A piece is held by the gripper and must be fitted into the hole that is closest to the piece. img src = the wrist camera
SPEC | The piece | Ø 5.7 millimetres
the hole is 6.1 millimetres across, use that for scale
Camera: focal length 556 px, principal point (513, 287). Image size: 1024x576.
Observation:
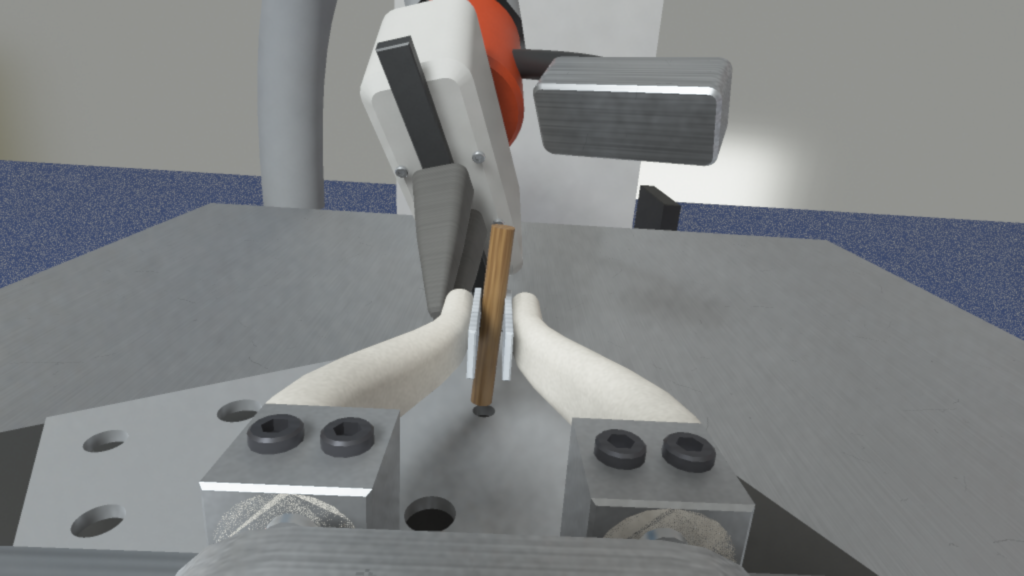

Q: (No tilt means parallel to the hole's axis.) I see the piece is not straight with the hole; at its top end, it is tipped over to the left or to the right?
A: It is tipped to the right.

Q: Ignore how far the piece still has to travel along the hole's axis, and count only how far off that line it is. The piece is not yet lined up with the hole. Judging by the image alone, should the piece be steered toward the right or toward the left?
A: Toward the right

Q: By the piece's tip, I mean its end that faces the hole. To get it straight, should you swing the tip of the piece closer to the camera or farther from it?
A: farther

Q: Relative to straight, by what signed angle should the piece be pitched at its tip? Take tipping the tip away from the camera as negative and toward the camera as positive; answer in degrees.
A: -4°

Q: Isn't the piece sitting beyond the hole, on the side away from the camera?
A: Yes
